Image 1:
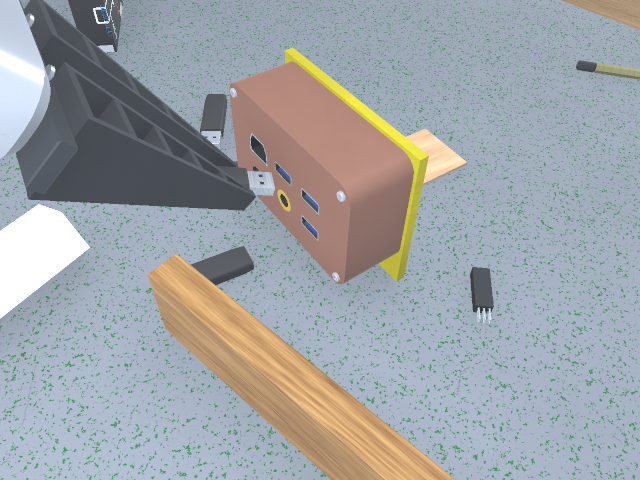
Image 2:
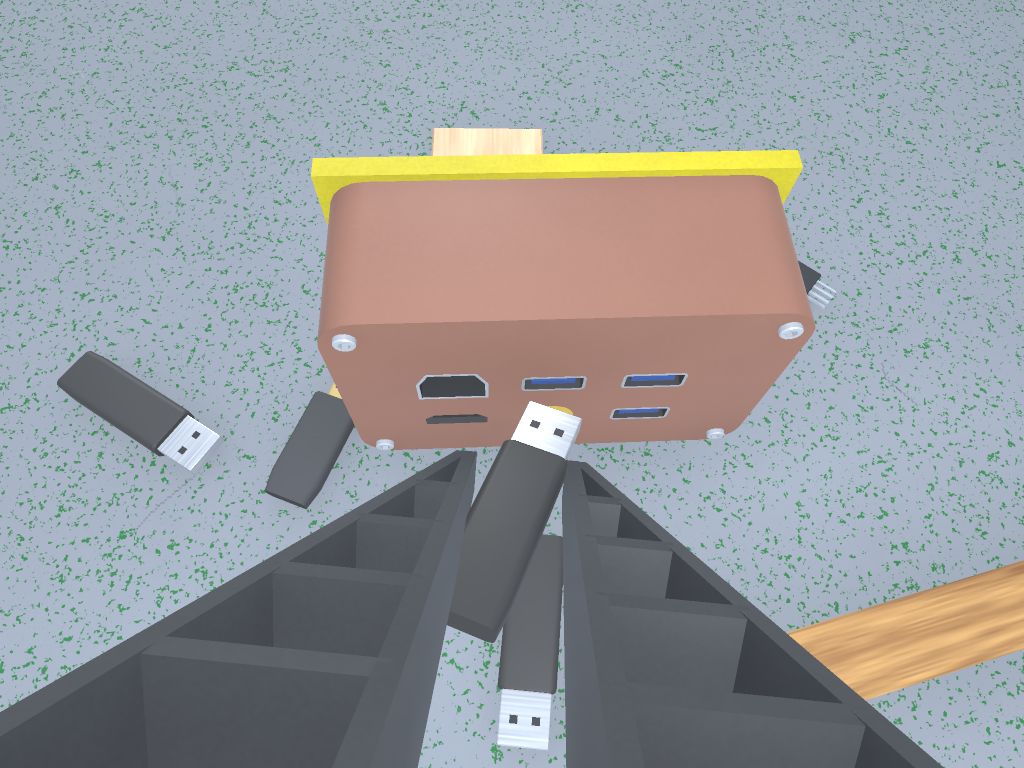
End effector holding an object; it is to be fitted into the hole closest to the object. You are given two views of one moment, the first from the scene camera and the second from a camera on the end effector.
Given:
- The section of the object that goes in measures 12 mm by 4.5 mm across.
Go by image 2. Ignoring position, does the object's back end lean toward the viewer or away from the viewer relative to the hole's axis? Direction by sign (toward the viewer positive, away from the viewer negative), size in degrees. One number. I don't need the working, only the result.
17

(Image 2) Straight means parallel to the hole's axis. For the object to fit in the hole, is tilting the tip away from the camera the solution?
No

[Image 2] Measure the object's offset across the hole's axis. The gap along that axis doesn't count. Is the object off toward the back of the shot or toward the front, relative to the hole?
Toward the back

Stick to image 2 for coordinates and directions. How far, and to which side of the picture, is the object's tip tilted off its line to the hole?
22° to the right

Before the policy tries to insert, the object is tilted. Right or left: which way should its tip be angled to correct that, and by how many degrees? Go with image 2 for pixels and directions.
Left, 22 degrees
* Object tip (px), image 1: [272, 184]
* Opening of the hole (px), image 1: [283, 173]
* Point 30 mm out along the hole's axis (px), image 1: [226, 199]
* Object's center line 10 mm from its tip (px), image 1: [251, 182]
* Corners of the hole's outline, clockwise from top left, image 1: [275, 162], [290, 177], [290, 185], [275, 170]
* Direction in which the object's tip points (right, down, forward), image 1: [0.95, 0.03, 0.31]
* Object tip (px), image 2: [554, 415]
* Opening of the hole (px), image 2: [553, 383]
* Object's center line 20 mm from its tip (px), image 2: [521, 488]
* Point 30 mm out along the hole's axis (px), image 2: [564, 520]
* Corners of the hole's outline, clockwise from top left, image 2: [525, 379], [584, 377], [581, 387], [524, 389]
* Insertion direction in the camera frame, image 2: [-0.04, -0.90, 0.44]
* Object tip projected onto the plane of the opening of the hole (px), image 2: [552, 390]
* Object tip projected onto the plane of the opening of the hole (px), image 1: [283, 179]

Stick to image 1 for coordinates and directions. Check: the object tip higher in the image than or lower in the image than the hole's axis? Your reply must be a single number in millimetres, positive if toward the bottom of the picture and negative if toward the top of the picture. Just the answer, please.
2.3

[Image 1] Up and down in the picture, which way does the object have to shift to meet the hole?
Up
